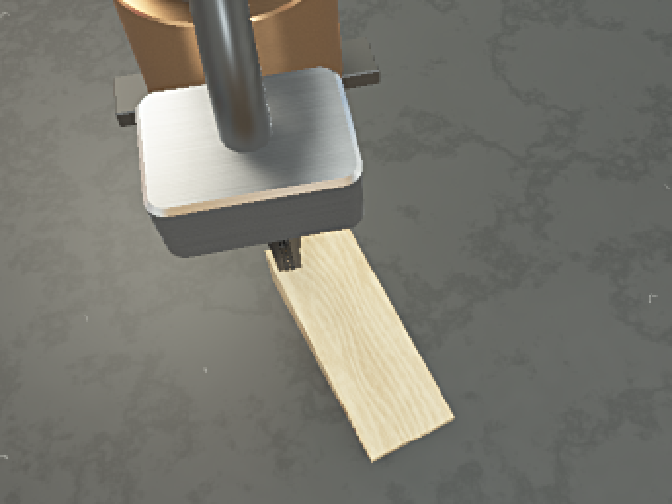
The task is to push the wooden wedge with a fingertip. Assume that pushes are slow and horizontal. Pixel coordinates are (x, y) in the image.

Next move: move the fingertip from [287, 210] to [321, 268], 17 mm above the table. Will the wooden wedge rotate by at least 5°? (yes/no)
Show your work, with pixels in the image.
In the image, it goes mostly down.
The center of mass is at [343, 313]. Projected to the push's height, it's at [342, 304].
The push's line passes through the center of mass.
Pushing down, through the center of mass, slides it with almost no turn.
Answer: no
